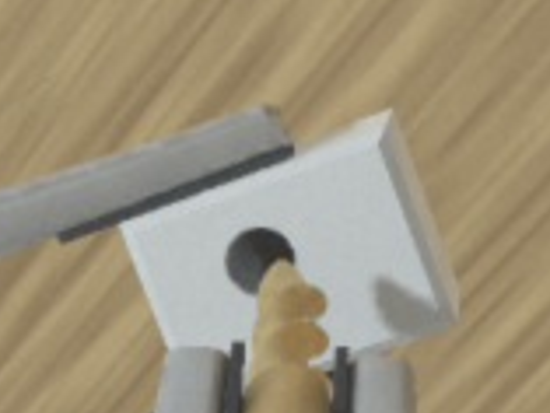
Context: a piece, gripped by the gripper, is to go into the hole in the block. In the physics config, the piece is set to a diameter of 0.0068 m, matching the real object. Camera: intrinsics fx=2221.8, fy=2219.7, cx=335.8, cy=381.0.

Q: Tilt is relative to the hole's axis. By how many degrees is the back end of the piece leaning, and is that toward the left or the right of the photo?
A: 4°, toward the right.
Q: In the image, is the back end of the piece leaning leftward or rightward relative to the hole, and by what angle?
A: Rightward, 4°
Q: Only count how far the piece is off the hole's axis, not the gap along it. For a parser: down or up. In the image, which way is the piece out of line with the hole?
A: down
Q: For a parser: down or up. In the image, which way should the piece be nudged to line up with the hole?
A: up
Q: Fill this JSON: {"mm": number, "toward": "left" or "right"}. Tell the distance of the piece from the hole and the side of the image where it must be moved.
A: {"mm": 3.9, "toward": "left"}
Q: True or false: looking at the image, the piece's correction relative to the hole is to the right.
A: False
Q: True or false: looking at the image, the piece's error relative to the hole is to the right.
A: True
